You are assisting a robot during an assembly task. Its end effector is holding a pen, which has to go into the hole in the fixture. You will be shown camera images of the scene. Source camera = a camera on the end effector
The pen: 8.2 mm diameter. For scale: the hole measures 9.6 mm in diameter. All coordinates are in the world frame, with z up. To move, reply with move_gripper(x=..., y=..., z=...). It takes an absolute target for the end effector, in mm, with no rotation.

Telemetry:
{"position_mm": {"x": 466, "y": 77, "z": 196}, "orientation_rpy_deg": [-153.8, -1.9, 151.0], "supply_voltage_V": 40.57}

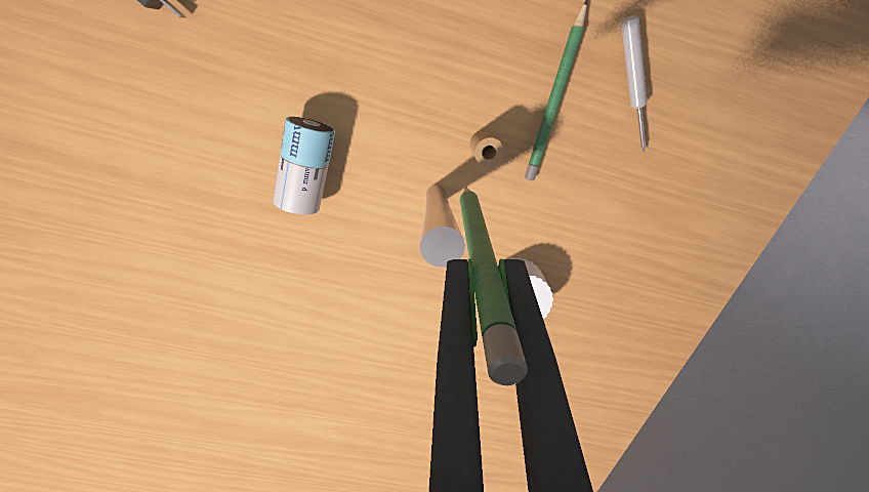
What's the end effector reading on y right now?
77
